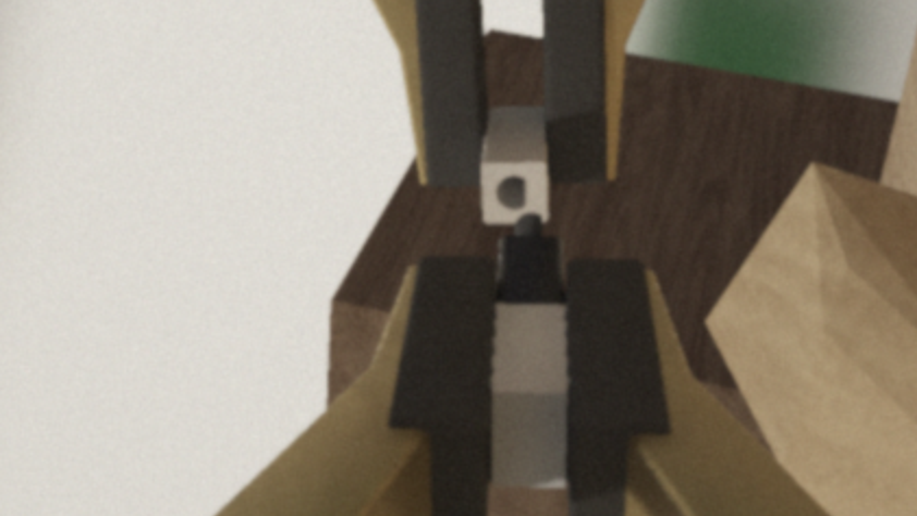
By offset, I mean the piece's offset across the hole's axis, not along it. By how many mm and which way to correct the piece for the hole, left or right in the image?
2.6 mm left
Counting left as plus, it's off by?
-2.6 mm
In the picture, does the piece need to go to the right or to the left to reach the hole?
It needs to go to the left.
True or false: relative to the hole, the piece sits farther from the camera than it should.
False
